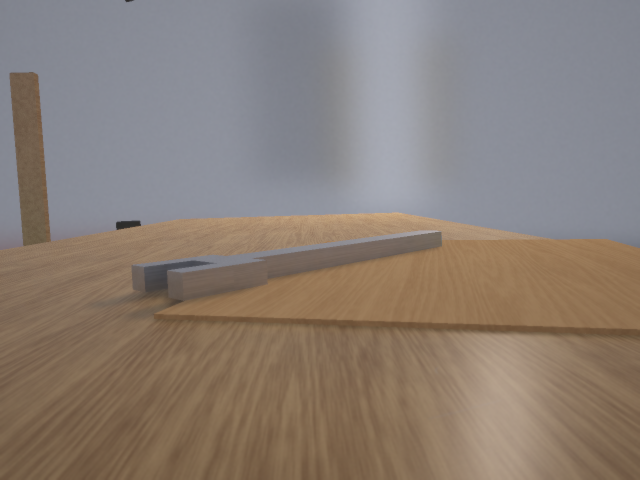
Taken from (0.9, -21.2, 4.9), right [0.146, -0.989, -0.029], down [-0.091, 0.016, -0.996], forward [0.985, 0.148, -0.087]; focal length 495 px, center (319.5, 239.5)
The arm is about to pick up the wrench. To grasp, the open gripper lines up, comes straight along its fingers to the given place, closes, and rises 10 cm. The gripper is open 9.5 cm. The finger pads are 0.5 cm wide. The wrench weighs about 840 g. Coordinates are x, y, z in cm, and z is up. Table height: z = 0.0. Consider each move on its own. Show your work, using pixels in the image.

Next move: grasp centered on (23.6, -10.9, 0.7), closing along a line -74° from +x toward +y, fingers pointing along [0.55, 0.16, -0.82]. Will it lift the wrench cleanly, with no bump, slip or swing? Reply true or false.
Open fingertips: (82, 292) and (280, 282)
Their height above the table: 0.7 cm
Way in: clear.
The fingers overlap it by 0.5 cm from their tips.
They meet a corner or a slope.
That's too steep for friction to hold.
Answer: false

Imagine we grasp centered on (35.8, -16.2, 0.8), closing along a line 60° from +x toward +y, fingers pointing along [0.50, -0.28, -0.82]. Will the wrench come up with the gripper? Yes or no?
Open fingertips: (275, 251) and (380, 257)
Their height above the table: 0.8 cm
Way in: clear.
The fingers overlap it by 0.9 cm from their tips.
Width at the pads: 2.4 cm
Once gripped, the pads press on it about 5° from head-on.
Weight: about 840 g
Center of mass: (321, 255)
The pads can hold that.
Answer: Yes
